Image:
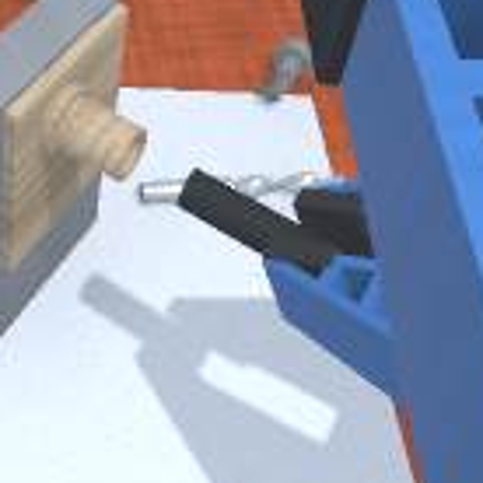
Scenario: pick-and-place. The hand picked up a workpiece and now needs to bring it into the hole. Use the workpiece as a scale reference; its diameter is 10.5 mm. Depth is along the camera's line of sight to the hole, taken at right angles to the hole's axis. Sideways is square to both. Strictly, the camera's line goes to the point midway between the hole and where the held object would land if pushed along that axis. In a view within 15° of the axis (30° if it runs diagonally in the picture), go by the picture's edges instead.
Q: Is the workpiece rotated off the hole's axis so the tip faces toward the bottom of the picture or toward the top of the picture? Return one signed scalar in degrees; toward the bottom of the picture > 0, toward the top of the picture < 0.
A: 0
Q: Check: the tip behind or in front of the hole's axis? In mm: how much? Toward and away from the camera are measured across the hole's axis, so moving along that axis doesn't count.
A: Can't tell exactly from this view: somewhere between 9 mm in front and 4 mm behind. A closer look or another angle would help.
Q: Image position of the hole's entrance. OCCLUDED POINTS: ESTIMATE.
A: [132, 155]
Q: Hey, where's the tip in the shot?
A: [188, 187]
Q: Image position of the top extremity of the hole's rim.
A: [142, 135]
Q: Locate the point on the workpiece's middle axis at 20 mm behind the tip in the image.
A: [261, 228]
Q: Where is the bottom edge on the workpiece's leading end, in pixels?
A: [178, 207]
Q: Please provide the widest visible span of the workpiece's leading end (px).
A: 44 px
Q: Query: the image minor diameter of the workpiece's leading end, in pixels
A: 10 px
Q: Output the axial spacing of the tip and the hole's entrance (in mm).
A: 16 mm
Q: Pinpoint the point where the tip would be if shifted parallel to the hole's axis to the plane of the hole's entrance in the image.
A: [132, 156]
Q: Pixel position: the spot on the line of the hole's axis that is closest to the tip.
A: [188, 187]
